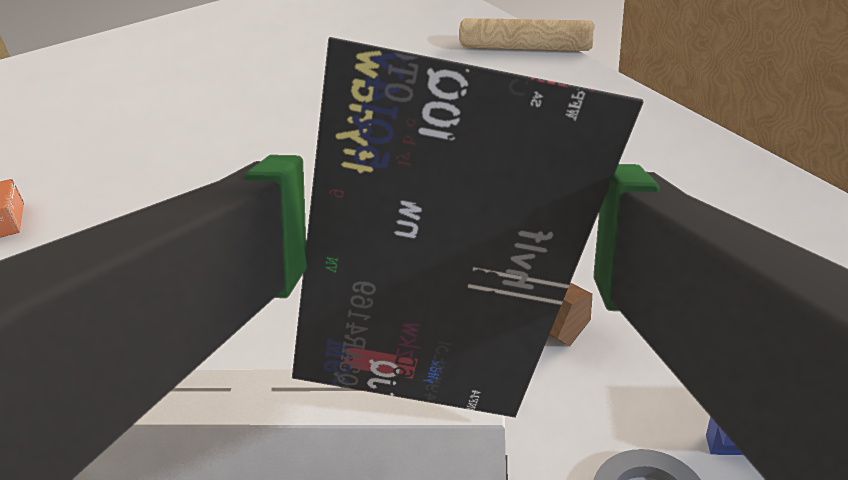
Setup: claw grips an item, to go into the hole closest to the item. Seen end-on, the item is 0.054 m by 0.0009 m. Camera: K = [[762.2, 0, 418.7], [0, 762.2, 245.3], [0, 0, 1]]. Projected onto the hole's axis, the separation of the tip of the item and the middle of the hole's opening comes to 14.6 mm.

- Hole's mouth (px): [370, 389]
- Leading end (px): [404, 397]
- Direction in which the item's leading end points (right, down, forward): [-0.17, 0.76, 0.62]
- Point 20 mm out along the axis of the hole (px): [360, 336]
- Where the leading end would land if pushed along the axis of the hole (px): [410, 435]

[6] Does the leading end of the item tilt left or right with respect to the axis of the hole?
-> Left

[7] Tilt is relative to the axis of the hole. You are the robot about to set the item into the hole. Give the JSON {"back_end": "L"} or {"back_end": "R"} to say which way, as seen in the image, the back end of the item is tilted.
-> {"back_end": "R"}

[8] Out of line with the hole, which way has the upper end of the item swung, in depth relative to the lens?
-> Toward the lens

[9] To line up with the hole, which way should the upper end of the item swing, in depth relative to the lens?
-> Away from the lens

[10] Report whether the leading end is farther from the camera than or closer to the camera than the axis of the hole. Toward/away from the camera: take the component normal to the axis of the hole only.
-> Closer

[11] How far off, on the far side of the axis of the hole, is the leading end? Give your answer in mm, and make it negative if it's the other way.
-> -17
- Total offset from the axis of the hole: 19 mm
